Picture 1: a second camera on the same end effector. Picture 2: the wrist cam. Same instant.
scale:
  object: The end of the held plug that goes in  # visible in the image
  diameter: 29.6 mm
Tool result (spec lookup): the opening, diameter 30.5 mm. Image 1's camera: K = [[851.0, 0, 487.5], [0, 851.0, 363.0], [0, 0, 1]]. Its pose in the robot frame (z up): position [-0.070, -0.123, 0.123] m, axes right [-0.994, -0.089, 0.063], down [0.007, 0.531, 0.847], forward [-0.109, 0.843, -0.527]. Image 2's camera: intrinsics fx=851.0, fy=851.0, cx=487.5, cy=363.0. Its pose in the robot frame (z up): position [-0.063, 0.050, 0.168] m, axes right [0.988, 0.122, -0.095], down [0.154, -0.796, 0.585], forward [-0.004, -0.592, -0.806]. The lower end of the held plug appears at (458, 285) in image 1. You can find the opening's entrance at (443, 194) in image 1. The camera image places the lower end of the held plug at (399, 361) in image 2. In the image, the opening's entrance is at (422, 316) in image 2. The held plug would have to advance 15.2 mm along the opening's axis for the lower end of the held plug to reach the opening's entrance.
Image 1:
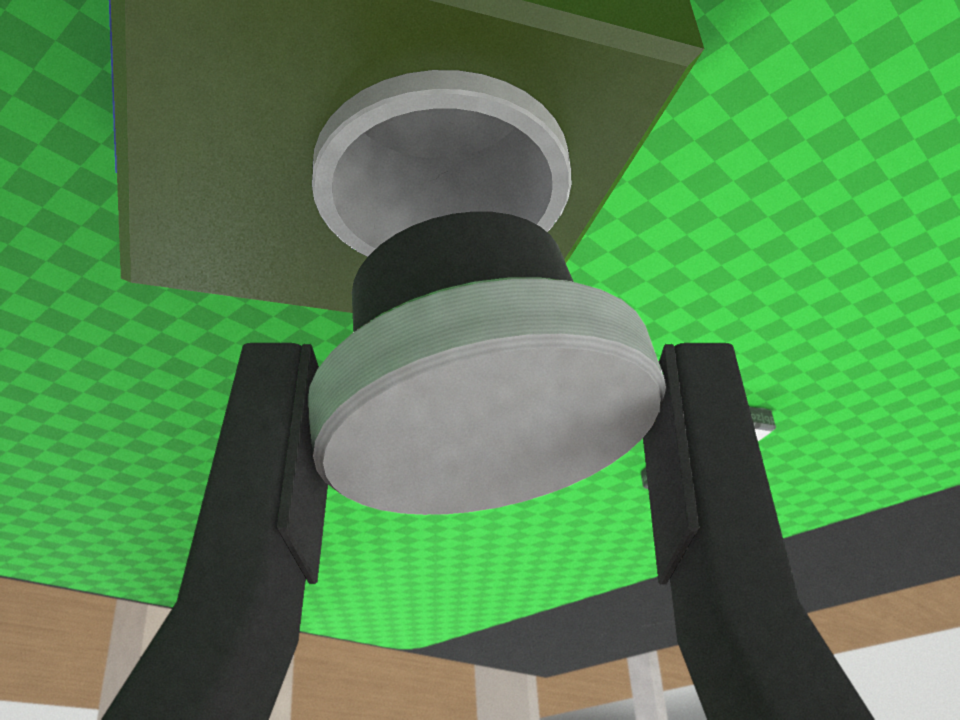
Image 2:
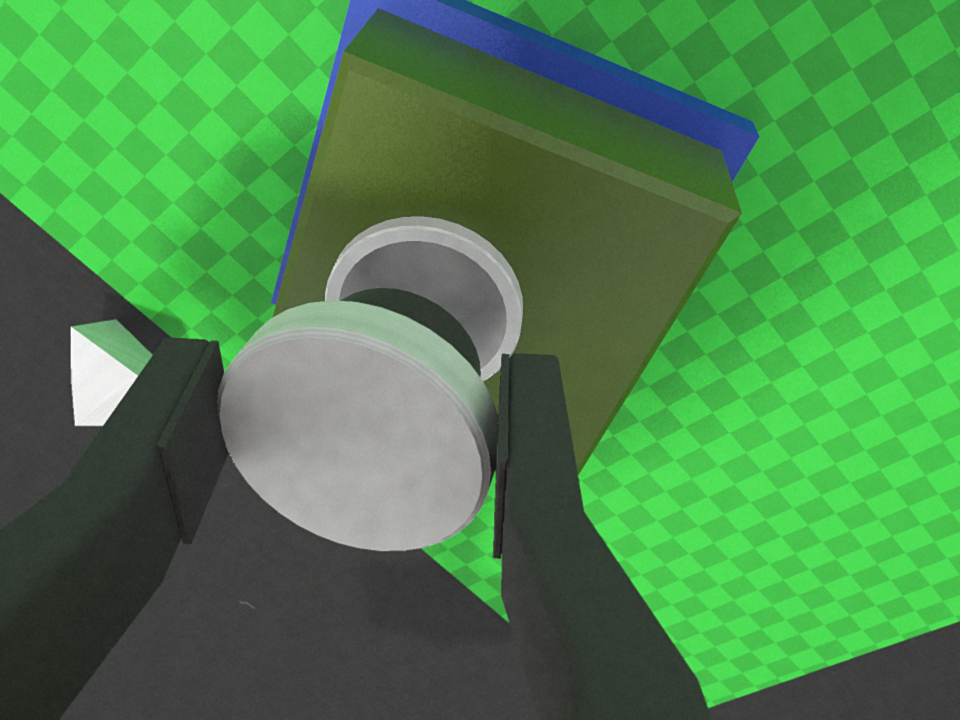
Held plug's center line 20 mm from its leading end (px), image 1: (489, 418)
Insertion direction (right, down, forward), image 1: [-0.06, -0.85, 0.53]
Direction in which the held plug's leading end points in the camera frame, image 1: [-0.20, -0.83, 0.51]
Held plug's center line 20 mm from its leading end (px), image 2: (356, 438)
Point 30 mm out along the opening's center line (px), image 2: (391, 423)
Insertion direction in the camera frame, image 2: [0.09, -0.58, 0.81]
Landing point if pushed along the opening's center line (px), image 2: (414, 311)
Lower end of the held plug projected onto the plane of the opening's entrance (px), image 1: (453, 198)
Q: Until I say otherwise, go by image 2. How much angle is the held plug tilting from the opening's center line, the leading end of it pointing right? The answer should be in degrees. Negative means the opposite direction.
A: 8
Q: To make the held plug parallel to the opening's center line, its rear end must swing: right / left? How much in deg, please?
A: Right, 8 degrees
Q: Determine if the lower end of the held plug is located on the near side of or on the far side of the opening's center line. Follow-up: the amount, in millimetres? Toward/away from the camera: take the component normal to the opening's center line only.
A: Near side, 0.5 mm
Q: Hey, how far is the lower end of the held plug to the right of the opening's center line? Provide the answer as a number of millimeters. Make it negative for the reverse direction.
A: -1.6
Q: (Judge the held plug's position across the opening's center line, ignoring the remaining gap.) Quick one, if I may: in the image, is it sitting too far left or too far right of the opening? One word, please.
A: left
